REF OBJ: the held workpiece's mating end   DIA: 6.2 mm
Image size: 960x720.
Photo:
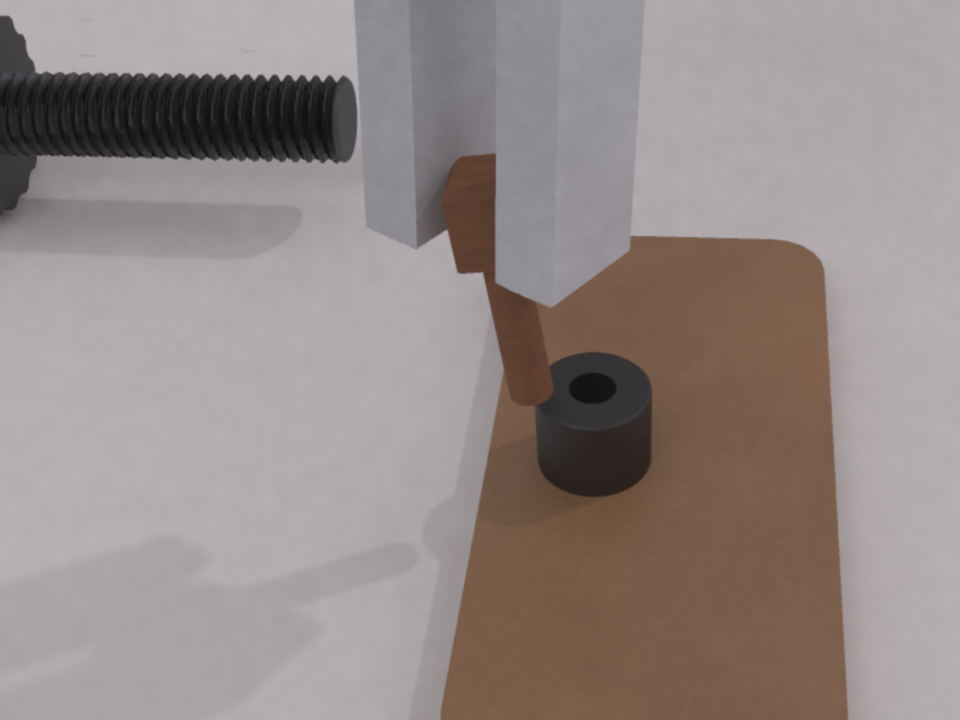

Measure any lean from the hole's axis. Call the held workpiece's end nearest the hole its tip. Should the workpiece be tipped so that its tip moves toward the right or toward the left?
Its tip should move toward the left.
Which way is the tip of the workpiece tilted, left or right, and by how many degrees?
Right, 6 degrees
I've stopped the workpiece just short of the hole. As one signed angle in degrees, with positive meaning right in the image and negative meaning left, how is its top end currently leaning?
-6°
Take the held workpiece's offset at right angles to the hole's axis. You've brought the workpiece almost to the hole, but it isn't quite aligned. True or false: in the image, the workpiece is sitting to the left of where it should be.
True
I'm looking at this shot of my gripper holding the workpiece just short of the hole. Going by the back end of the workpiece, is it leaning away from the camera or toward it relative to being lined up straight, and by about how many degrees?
Away from the camera, 2°
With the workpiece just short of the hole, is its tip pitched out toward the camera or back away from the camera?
Out toward the camera
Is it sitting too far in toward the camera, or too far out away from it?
Too far in toward the camera
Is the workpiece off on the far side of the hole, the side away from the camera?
No
